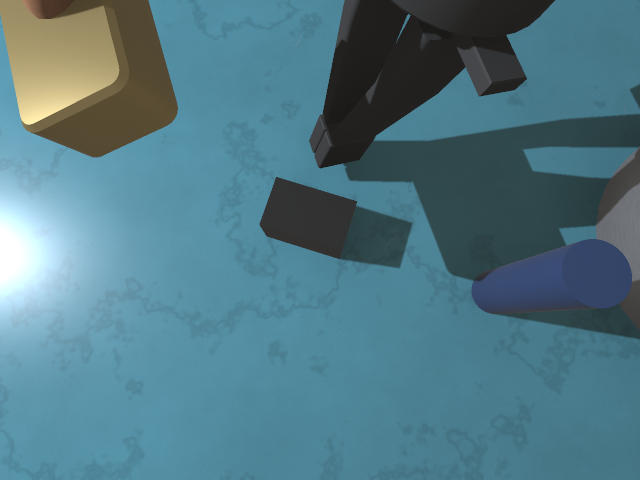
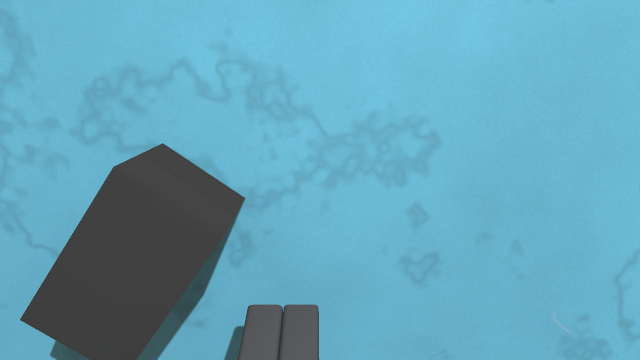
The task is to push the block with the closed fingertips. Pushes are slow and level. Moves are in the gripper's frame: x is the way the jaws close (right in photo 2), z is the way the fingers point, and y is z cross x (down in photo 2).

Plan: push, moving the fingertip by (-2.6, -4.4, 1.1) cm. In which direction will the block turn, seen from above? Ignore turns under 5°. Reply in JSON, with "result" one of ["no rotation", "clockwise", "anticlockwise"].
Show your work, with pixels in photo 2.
The push goes from (285, 338) to (176, 177).
In photo 2, it goes mostly up.
The center of mass is at (144, 252). Projected to the push's height, it's at (147, 249).
The push's line passes right of the center of mass.
Pushing up, right of the center of mass, turns it counterclockwise.
Answer: {"result": "anticlockwise"}
